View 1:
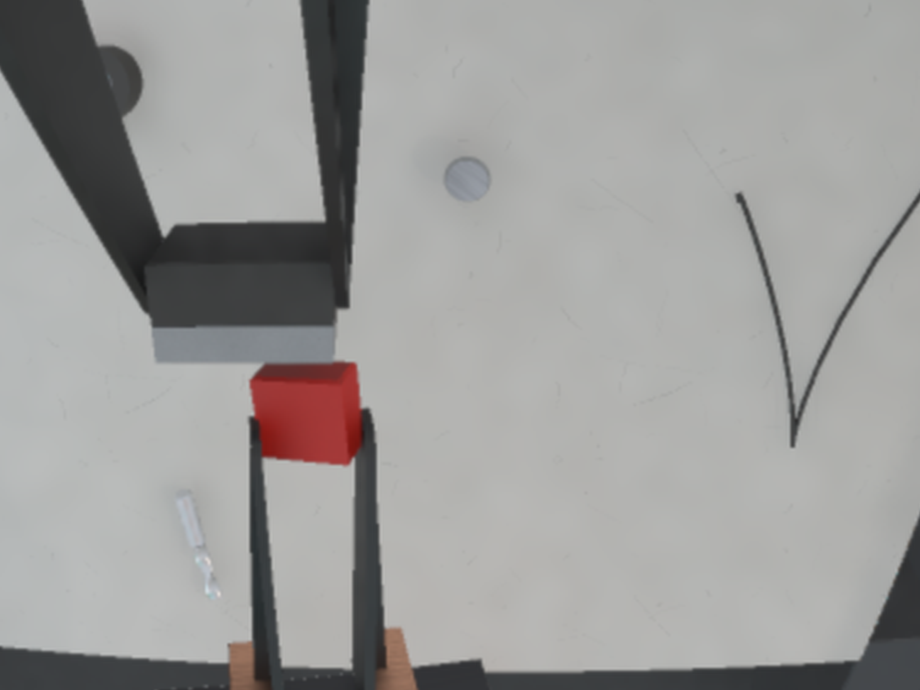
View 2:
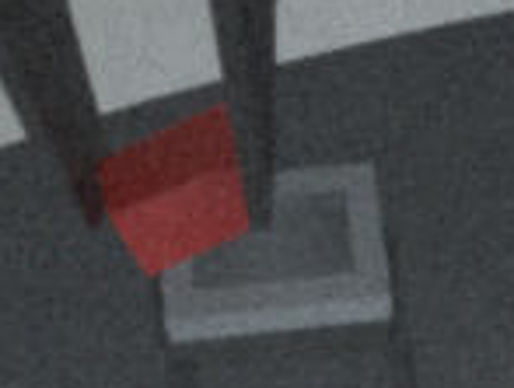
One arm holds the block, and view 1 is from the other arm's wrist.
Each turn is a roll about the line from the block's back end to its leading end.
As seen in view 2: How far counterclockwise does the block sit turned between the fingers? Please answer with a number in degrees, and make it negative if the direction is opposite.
26
